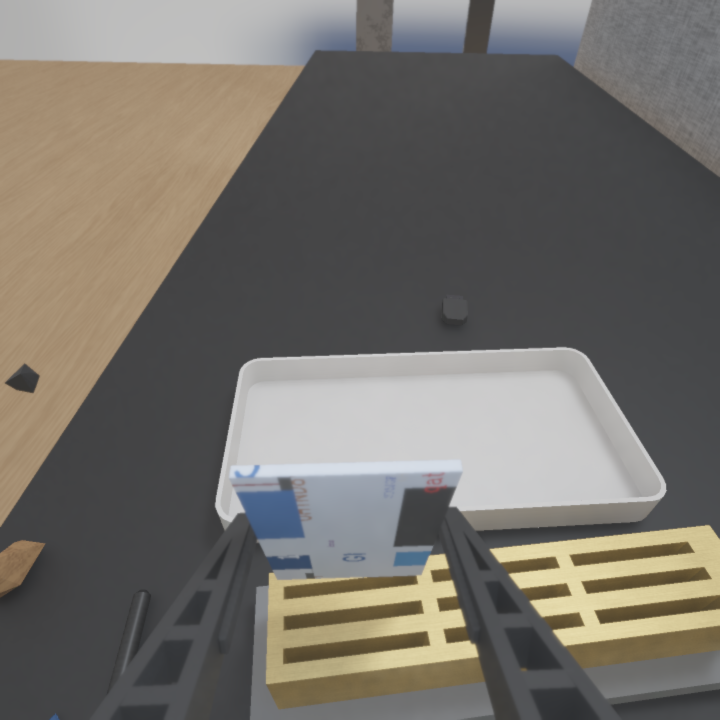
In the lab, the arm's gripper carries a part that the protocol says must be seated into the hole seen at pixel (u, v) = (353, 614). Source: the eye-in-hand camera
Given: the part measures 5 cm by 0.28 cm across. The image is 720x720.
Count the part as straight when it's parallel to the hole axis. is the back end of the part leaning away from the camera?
no
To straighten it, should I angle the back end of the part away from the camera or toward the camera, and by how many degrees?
Away from the camera, 8 degrees
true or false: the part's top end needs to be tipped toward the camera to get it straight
false
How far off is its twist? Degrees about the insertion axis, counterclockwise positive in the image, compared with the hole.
-4
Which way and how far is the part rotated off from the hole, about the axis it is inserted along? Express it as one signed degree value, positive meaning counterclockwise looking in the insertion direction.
-4°
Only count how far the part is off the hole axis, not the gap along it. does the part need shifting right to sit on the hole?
yes
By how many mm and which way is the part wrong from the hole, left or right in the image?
1.4 mm left
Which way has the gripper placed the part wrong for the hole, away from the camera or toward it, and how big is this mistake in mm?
Away from the camera, 6.1 mm.
